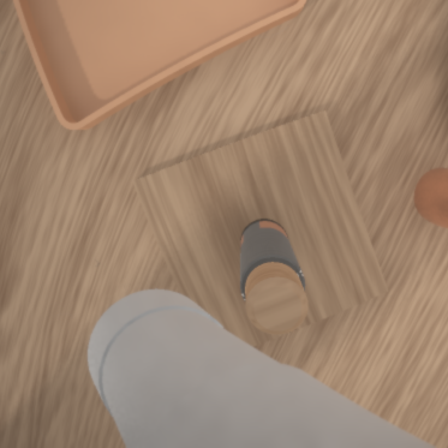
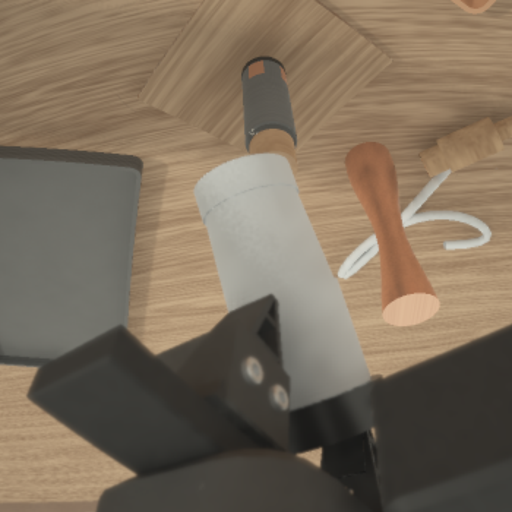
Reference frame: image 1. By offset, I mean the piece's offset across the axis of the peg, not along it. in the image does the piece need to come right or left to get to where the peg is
right

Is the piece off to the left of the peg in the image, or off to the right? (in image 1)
It's off to the left.

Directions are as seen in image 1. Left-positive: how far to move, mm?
-27 mm

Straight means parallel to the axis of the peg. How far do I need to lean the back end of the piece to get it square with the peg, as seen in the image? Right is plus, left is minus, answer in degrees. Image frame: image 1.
-29.3°
